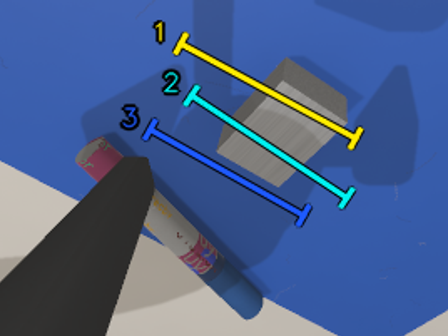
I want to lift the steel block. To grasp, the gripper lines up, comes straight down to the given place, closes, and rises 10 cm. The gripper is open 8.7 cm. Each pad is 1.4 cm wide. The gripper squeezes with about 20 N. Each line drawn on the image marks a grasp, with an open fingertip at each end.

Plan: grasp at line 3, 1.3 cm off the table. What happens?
The fingers miss it, and close on air.
